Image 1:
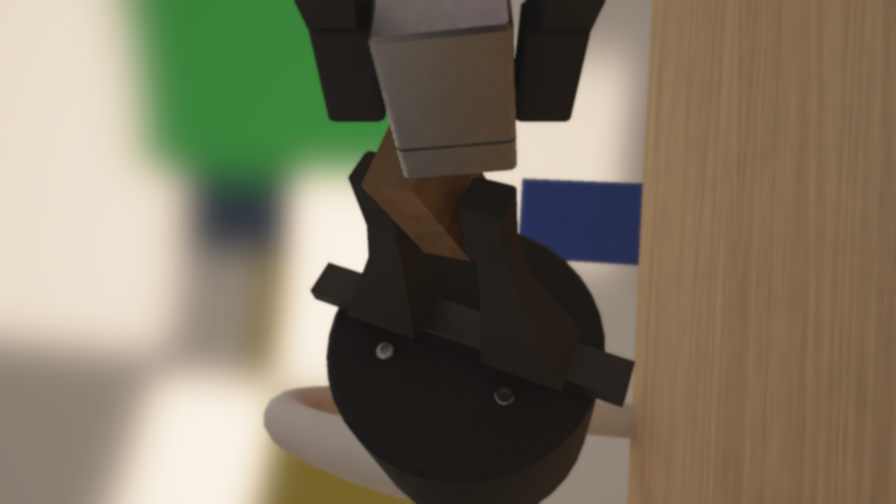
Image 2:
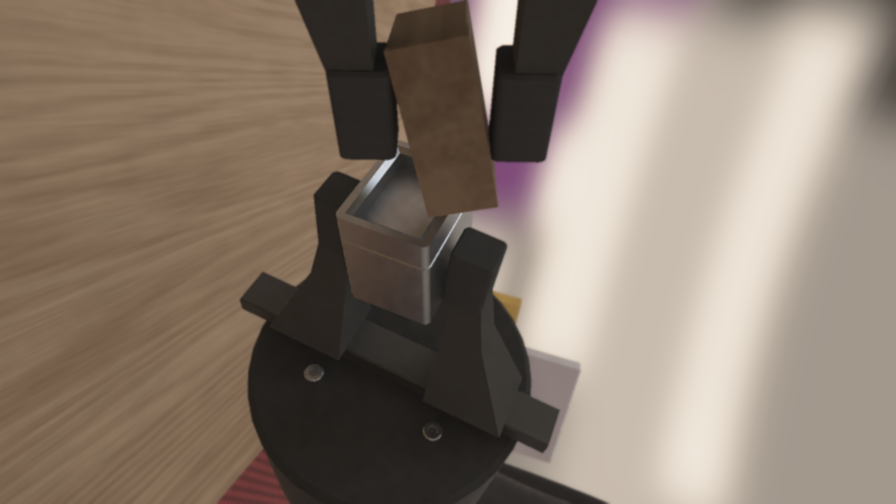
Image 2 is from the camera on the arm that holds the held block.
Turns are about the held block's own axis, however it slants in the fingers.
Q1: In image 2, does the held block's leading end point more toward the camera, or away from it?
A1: away
